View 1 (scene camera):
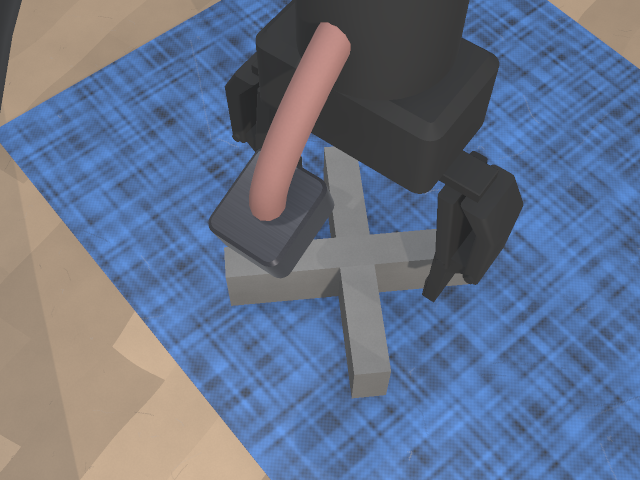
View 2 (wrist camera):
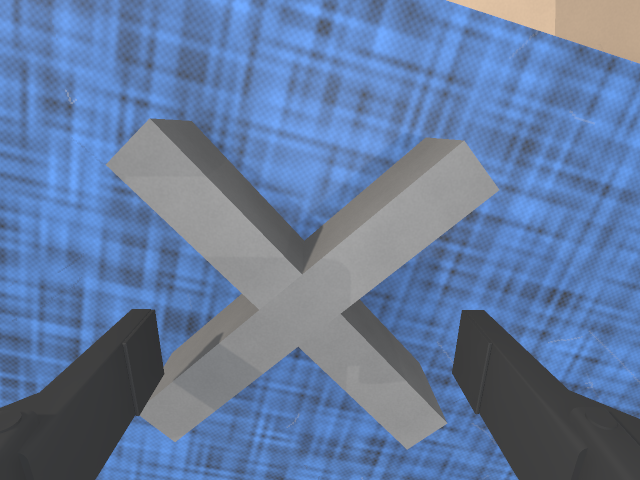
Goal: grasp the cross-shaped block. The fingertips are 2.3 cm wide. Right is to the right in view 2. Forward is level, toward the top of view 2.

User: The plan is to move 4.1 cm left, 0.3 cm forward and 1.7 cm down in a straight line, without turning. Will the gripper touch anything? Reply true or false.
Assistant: true
